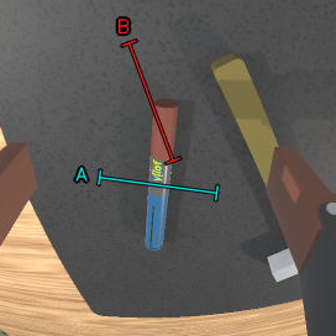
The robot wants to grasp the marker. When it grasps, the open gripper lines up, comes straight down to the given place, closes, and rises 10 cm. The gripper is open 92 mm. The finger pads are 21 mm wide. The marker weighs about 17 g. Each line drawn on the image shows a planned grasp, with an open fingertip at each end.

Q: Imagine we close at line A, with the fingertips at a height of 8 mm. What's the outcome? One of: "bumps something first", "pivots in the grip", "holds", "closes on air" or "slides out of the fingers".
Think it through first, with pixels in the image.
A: Open fingertips: [99, 177] and [216, 193]
Way in: clear.
The fingers overlap it by 8 mm from their tips.
Width at the pads: 16 mm
Once gripped, the pads press on it about 5° from head-on.
Weight: about 17 g
Center of mass: [158, 186], 0 mm horizontally from the middle of where it's gripped
The pads can hold that.
Answer: holds
